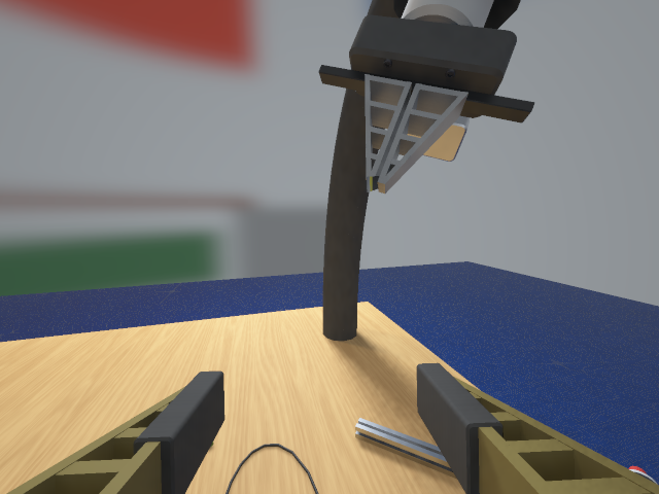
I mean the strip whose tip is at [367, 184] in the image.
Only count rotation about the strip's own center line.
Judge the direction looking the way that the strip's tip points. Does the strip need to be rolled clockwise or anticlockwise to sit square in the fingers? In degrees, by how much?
Anticlockwise, 20°
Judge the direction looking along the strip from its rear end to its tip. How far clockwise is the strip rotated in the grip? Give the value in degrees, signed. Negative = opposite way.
20
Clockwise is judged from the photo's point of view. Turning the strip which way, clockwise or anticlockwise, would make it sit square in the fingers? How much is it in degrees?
Clockwise, 20°
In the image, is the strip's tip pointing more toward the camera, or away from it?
Toward
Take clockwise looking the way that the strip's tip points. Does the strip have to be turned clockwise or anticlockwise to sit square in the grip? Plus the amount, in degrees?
Anticlockwise, 20°
